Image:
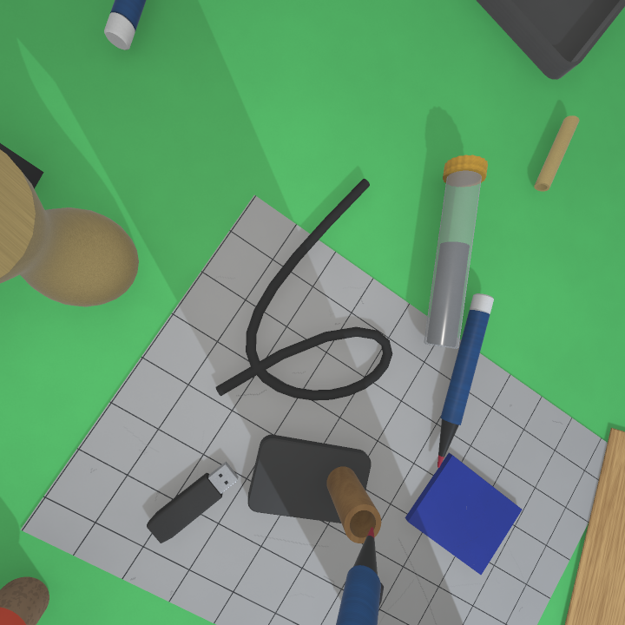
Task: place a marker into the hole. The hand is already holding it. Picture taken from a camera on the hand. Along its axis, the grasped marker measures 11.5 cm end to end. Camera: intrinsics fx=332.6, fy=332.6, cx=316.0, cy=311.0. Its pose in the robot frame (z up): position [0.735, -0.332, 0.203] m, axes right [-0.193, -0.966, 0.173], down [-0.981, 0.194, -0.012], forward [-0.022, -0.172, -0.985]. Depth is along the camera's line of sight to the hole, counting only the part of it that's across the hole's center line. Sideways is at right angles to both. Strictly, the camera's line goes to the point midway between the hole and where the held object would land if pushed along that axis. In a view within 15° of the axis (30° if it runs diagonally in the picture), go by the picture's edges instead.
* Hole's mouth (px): (362, 523)
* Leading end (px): (372, 528)
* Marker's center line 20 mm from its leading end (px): (366, 561)
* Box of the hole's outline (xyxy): [349, 510, 375, 537]
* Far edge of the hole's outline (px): (368, 535)
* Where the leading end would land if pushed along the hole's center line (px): (366, 517)
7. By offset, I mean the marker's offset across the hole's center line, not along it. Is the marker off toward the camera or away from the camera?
toward the camera
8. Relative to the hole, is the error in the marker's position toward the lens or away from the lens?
Toward the lens
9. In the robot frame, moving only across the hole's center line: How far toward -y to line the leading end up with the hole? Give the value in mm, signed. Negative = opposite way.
-2.1
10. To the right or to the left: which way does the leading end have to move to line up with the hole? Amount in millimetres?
2.8 mm left
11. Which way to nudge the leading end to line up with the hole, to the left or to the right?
Left
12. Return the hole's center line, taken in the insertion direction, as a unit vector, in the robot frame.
[0.00, 0.00, -1.00]
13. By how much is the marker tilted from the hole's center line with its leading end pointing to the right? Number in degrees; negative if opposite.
24
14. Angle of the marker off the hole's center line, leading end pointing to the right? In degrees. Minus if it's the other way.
24
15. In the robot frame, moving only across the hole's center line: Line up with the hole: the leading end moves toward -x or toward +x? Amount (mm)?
2.8 mm -x
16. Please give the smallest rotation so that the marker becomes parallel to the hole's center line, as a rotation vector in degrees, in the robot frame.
[25, -3, 0]
